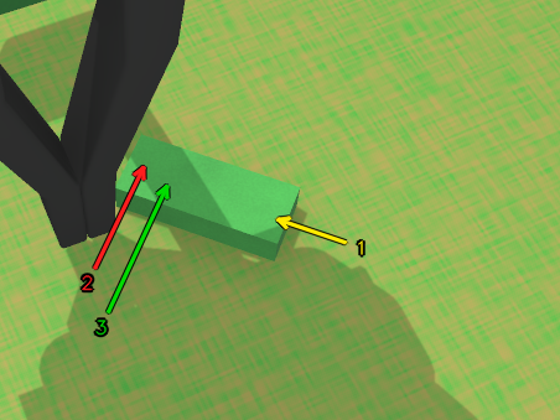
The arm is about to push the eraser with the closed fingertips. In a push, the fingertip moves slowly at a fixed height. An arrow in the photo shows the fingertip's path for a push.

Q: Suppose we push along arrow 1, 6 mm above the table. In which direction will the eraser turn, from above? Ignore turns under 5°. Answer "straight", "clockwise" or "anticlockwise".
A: straight
